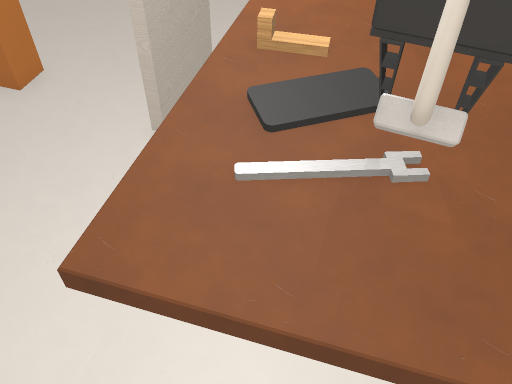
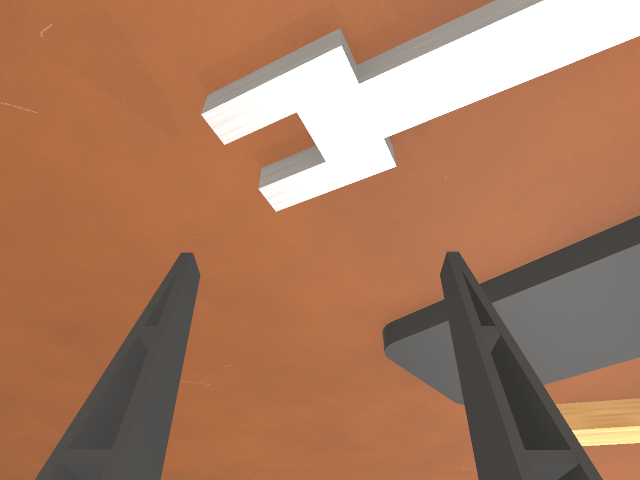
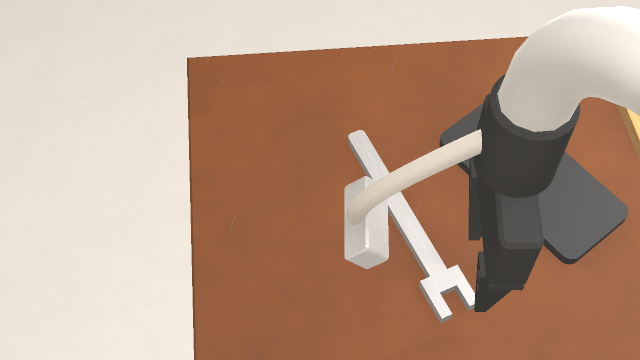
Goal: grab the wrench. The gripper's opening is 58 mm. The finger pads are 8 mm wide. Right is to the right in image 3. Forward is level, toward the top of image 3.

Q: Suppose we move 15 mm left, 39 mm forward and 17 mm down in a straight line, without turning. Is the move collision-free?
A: Yes
